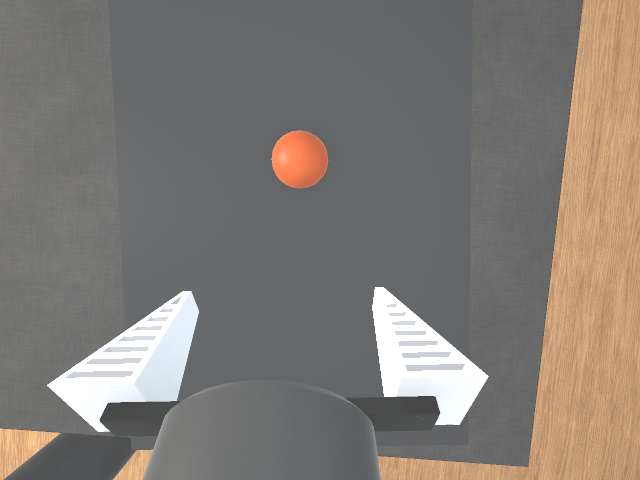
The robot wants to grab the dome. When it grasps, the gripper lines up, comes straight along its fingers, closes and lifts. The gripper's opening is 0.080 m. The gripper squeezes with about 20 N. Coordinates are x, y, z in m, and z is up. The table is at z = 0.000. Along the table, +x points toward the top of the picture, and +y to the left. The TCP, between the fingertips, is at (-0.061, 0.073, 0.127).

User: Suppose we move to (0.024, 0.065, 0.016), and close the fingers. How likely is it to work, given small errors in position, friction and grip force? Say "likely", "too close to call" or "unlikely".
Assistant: too close to call

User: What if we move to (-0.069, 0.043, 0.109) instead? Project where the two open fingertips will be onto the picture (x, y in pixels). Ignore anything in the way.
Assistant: (267, 308) and (425, 304)

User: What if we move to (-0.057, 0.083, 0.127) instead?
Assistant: (172, 292) and (351, 288)

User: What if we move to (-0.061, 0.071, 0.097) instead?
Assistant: (221, 287) and (368, 284)
